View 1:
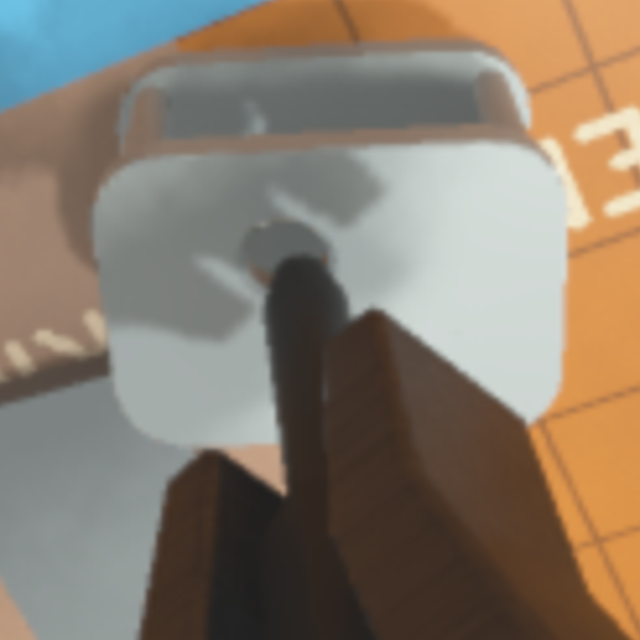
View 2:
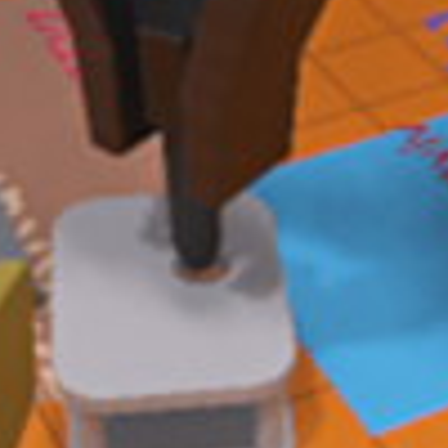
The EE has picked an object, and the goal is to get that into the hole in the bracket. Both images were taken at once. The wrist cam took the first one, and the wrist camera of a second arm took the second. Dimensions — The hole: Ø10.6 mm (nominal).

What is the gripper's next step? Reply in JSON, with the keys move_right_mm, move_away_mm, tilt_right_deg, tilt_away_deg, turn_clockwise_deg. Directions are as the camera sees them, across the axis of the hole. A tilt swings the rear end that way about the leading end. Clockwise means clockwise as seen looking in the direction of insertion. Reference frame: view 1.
{"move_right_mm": -1.7, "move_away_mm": -0.5, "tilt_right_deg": -6, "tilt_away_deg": -1, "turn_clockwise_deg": 0}
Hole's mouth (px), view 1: (286, 261)
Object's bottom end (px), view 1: (300, 278)
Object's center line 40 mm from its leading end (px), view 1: (349, 544)
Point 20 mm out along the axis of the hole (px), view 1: (285, 368)
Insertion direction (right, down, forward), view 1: [0.03, -0.40, 0.92]
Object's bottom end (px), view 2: (198, 259)
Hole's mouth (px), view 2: (201, 264)
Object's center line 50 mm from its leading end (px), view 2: (182, 51)
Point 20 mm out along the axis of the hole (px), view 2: (197, 182)
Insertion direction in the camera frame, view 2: [-0.01, 0.72, 0.70]
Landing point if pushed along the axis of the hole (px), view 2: (199, 269)
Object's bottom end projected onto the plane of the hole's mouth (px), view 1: (300, 265)
